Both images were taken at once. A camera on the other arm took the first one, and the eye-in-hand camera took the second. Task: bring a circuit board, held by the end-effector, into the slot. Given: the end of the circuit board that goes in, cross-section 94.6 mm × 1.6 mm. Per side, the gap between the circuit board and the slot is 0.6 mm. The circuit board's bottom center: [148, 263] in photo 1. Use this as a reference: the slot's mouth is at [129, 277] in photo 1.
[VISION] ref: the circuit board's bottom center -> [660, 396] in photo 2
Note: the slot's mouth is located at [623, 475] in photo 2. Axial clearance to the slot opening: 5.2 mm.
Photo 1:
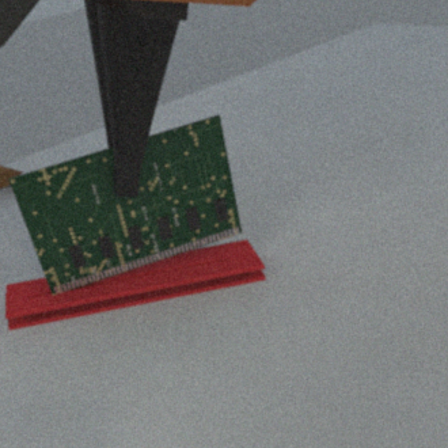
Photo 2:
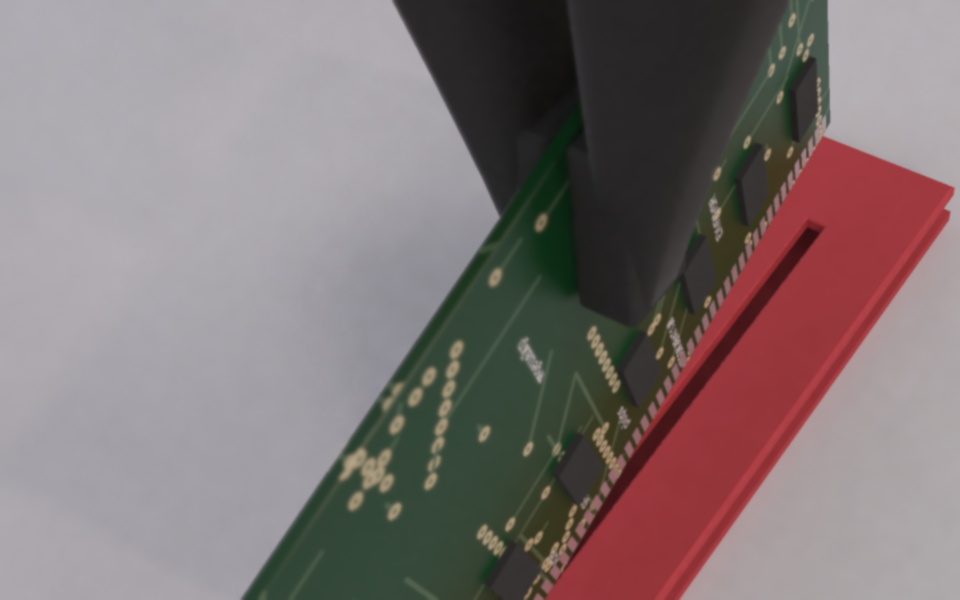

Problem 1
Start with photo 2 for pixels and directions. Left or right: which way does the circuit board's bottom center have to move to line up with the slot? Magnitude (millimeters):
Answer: left, 7.3 mm

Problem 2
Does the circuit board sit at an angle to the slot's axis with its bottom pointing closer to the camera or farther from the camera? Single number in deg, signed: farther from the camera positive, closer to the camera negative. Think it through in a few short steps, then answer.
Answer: If it were straight, the circuit board would be seen about 29° from end-on
It's seen about 24° from end-on
Its top leans 29 - 24 = 5° closer to the camera, so its bottom points farther from the camera
Answer: 5

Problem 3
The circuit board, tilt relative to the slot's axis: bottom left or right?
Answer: right

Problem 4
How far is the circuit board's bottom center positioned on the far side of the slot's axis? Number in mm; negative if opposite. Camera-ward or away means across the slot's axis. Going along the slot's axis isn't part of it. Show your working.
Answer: Photo 2: bottom at [660, 396], slot at [623, 475]
Photo 1: bottom at [148, 263], slot at [129, 277]
Let g be the gap along the axis, d the offset away from photo 2's camera, and s the offset to the right in photo 2
s ≈ 7.3 mm
In photo 2 it looks 8.3 mm out along the axis: 0.43 g + 0.9 d - 0.05 s = 8.3
In photo 1 it looks 5.1 mm out along the axis: 0.89 g + 0.36 d - 0.29 s = 5.1
Solving: g = 5.2 mm, d = 7.1 mm
Answer: 7.1

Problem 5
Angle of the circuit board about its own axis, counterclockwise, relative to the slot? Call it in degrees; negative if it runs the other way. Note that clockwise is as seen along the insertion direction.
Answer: 4

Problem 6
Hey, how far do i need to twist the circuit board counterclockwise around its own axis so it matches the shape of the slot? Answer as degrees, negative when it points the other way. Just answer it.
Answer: -4

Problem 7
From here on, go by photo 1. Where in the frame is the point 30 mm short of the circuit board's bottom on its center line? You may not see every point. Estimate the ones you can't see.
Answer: [132, 206]

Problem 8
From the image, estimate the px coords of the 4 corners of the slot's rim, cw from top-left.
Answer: [30, 295], [223, 258], [225, 260], [30, 297]

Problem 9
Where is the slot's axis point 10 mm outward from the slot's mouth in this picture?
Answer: [126, 258]

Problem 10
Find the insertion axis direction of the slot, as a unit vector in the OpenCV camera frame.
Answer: [0.10, 0.84, 0.53]

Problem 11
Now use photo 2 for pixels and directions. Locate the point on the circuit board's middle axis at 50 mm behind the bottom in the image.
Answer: [582, 191]

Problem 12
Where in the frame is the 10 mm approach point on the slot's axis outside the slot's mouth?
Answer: [612, 441]

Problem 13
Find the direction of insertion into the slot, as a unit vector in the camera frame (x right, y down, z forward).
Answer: [0.24, 0.55, 0.80]

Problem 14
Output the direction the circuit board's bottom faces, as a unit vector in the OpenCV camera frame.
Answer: [0.28, 0.46, 0.84]

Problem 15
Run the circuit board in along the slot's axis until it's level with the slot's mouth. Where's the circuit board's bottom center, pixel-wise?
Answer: [664, 415]

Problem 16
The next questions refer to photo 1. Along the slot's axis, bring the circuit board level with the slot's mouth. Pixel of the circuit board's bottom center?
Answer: [150, 273]
